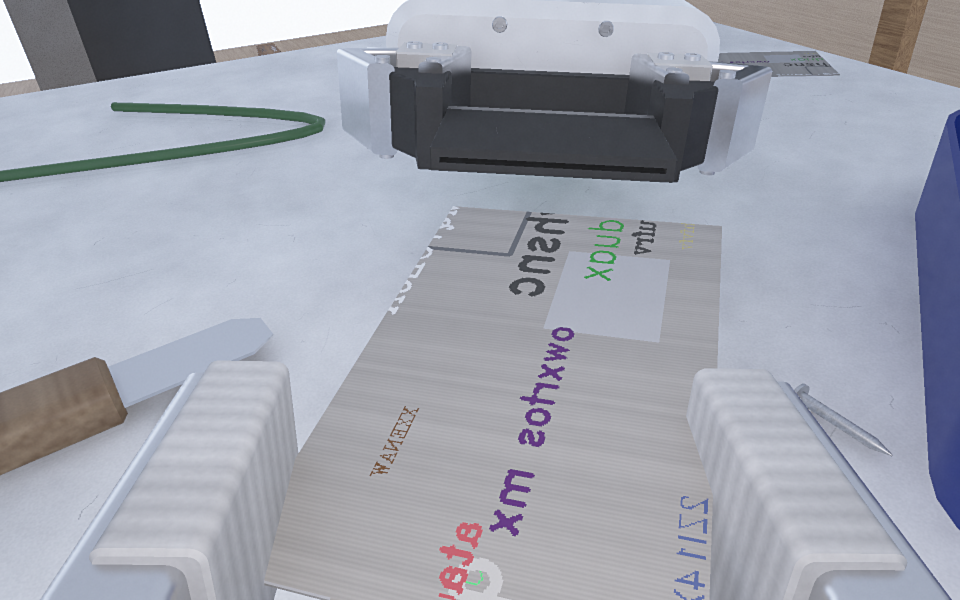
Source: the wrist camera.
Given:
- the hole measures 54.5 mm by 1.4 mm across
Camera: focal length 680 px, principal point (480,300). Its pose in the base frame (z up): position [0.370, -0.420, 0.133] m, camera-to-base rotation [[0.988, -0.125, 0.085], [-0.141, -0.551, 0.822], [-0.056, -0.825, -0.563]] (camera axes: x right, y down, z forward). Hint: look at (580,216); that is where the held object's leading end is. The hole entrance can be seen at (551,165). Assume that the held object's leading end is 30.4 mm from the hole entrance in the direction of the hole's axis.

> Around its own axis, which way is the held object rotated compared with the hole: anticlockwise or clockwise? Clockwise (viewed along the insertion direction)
Anticlockwise

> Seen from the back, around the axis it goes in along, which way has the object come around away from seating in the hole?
Counterclockwise

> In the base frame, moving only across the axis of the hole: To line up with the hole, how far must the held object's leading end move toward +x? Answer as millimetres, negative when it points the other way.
-5

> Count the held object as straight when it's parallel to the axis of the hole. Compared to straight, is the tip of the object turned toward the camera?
Yes

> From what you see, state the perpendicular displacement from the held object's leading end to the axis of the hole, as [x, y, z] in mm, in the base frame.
[-5.1, 1.1, 0.4]

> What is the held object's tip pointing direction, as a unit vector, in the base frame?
[0.42, 0.91, 0.06]

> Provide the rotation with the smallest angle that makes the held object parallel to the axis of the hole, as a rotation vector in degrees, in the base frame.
[-7, 3, 13]

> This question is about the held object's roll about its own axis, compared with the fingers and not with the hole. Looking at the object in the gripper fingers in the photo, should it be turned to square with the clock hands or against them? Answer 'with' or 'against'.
with

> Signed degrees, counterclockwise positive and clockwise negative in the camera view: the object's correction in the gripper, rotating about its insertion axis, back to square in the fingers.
-7°

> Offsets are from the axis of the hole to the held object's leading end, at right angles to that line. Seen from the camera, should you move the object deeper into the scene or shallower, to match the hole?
Shallower

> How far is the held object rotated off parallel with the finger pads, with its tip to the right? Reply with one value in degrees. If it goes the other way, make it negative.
17

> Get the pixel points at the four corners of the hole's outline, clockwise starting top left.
(442,156), (663,168), (662,173), (442,162)

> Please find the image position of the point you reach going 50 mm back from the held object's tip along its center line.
(521,392)

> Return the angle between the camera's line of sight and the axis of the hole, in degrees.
19°

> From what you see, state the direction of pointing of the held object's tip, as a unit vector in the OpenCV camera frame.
[0.28, -0.60, 0.75]
